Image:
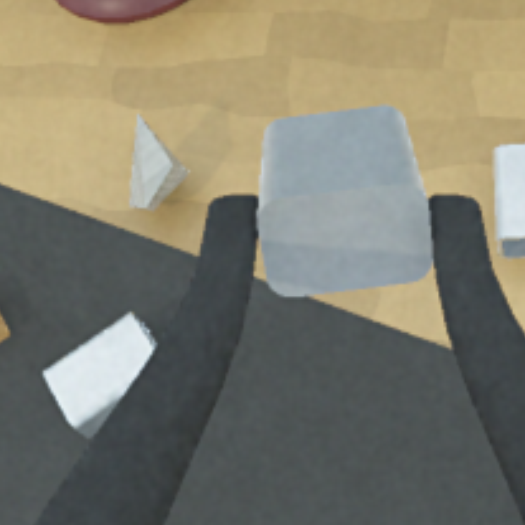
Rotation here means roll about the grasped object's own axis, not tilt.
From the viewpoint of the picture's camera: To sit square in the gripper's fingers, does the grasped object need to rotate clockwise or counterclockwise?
clockwise
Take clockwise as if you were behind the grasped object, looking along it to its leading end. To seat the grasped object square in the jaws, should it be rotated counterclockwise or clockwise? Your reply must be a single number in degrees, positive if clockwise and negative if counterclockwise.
6.6
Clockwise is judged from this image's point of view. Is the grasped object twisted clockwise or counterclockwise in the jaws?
counterclockwise
